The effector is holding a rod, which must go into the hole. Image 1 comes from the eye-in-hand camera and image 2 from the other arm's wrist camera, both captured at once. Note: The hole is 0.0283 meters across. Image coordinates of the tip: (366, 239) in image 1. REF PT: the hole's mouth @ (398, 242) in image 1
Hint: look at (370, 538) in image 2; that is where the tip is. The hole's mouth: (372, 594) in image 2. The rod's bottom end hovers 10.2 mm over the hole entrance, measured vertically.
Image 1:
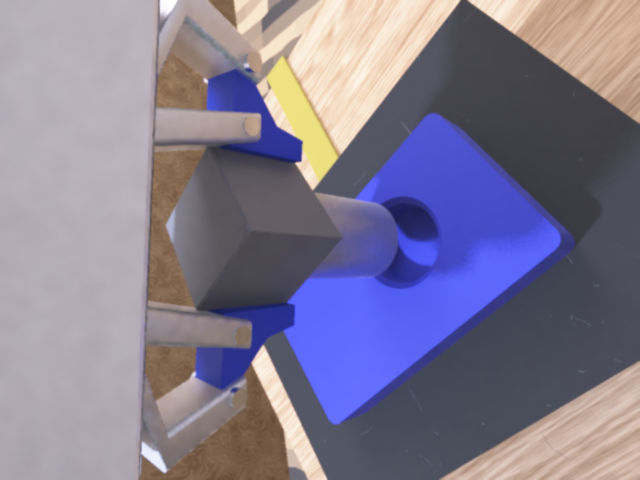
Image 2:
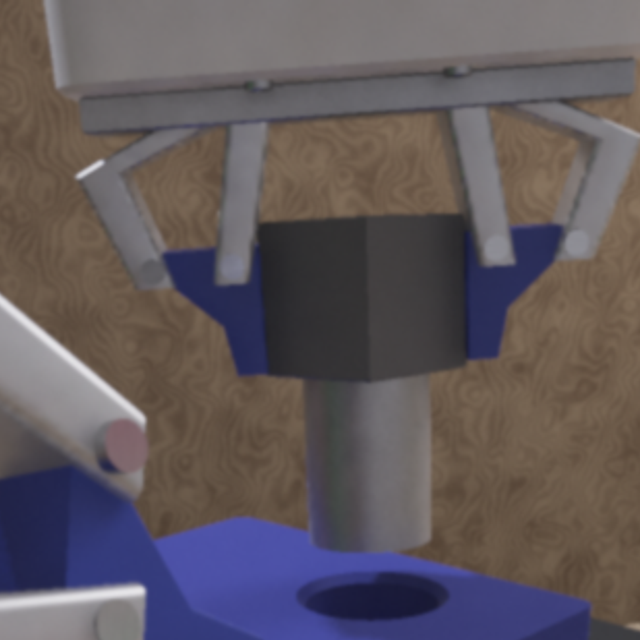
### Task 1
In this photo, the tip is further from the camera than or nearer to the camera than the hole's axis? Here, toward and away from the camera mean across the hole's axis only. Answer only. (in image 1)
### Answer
Further

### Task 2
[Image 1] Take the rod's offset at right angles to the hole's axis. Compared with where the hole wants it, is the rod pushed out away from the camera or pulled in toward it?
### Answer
Pushed out

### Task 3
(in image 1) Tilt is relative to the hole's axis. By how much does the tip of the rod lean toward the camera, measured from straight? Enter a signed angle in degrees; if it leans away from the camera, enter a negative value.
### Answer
3°

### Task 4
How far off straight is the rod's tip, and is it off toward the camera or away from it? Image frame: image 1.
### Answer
3°, toward the camera
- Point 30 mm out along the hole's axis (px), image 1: (344, 236)
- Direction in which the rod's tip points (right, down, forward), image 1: [0.71, 0.05, 0.70]
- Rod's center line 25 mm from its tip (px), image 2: (366, 417)
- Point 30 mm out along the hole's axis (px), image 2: (372, 450)
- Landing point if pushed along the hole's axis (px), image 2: (370, 585)
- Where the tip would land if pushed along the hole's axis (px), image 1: (383, 241)

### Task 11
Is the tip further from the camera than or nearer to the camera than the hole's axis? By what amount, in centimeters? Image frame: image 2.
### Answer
0.6 cm further

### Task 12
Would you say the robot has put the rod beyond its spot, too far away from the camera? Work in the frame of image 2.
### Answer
Yes
